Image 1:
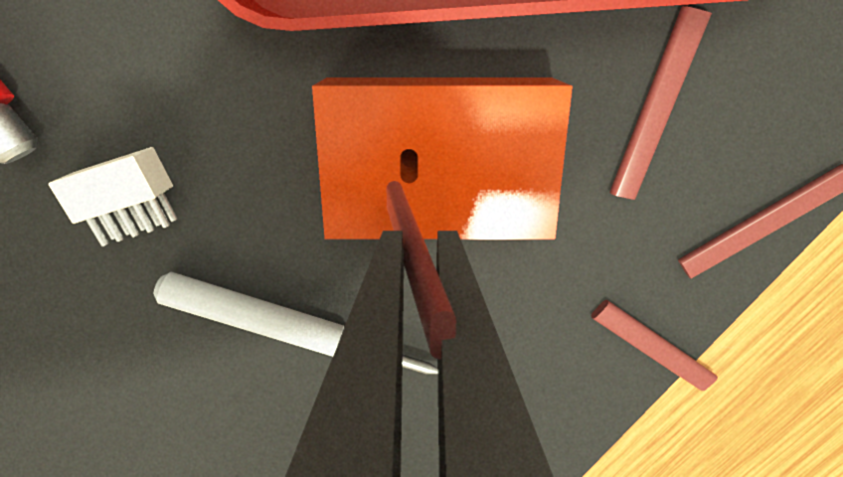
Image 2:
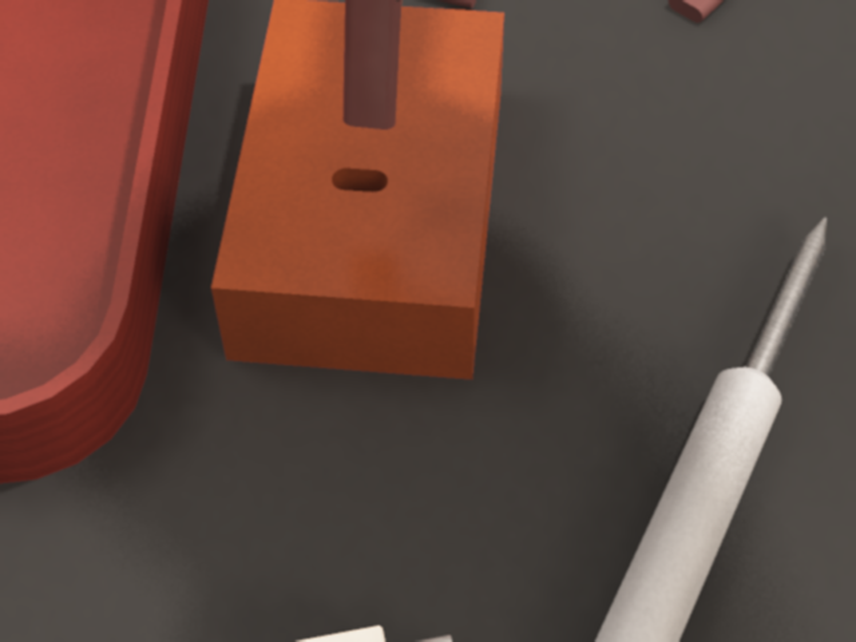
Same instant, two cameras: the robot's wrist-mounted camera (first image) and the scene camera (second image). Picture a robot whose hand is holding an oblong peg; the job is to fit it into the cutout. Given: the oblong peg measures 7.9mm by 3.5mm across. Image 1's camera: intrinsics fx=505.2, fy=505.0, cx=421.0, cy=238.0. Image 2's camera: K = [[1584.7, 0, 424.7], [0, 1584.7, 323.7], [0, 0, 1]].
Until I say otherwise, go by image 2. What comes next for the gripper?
Swing the oblong peg's tail end 4.3 degrees to the left and 9.4 degrees toward the viewer, pivoting on its leading end. Move the oblong peg 0.0020 m to the left and 0.0034 m away from the viewer. Then guide it straight in.
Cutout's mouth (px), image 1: [409, 166]
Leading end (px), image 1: [394, 197]
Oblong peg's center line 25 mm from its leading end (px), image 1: [411, 246]
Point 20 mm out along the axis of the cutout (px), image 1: [407, 190]
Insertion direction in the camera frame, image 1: [0.00, -0.39, 0.92]
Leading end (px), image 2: [369, 120]
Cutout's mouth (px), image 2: [359, 180]
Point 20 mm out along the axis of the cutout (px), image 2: [353, 93]
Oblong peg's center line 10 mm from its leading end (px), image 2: [371, 65]
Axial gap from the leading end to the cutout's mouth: 0.0175 m
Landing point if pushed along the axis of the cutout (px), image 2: [373, 195]
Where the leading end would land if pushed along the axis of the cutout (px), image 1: [397, 176]
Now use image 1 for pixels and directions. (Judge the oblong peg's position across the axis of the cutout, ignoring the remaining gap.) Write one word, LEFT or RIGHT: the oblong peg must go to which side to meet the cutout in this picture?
RIGHT
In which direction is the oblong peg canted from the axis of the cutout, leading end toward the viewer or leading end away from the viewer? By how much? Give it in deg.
1.3 degrees toward
